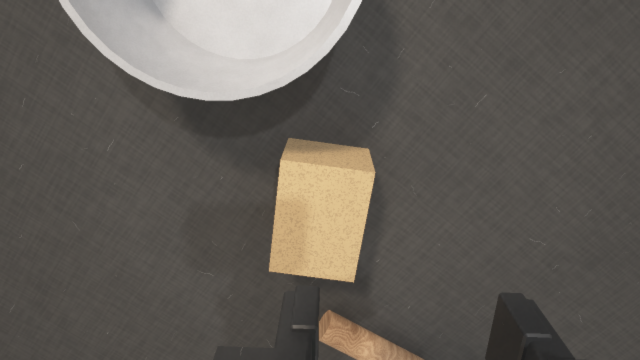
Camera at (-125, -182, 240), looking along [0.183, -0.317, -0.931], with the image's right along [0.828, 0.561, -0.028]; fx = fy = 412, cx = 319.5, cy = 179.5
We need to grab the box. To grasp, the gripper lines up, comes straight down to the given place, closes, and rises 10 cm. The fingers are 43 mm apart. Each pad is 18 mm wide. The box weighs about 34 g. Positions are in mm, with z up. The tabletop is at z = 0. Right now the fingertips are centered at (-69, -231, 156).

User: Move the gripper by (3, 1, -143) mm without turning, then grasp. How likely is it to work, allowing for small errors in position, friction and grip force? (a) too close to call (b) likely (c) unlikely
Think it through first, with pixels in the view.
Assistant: Open fingertips: (331, 152) and (406, 154)
Their height above the table: 13 mm
Way in: a finger hits the box at (320, 186).
Answer: c

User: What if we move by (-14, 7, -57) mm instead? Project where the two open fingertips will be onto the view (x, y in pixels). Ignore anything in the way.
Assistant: (302, 184) and (419, 188)

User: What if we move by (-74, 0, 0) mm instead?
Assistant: (40, 162) and (235, 167)

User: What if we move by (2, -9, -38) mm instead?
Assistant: (311, 265) and (436, 269)

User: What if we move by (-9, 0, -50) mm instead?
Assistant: (303, 214) and (422, 218)
